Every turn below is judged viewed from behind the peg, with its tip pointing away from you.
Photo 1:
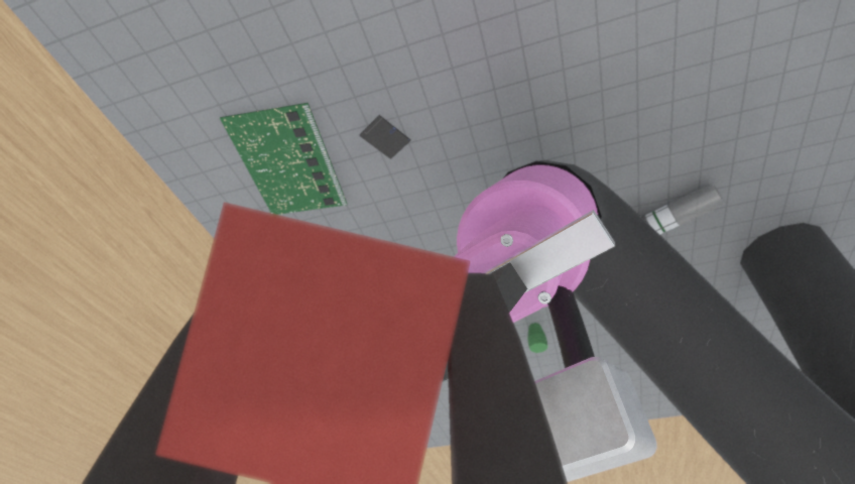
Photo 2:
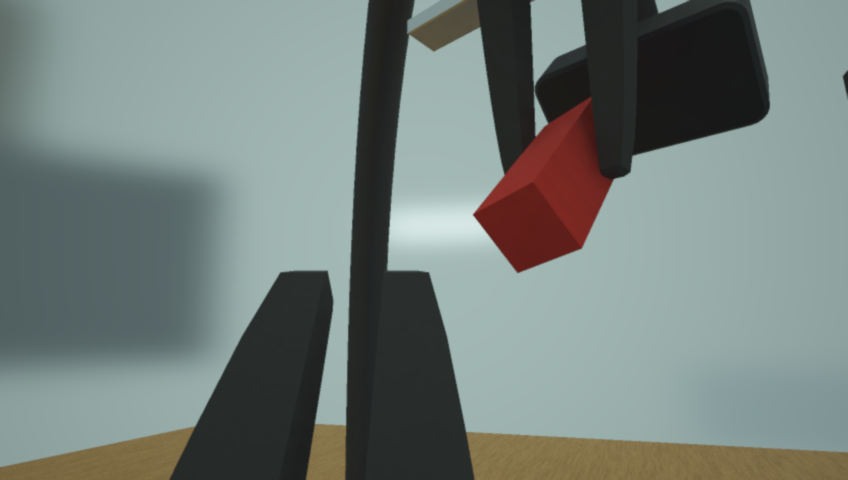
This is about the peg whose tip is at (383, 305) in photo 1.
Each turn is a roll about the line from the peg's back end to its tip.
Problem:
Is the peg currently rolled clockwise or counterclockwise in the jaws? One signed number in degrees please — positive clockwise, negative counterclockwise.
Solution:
13.5
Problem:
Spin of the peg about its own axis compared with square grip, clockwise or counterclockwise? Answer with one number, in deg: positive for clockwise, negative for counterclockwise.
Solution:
13.5
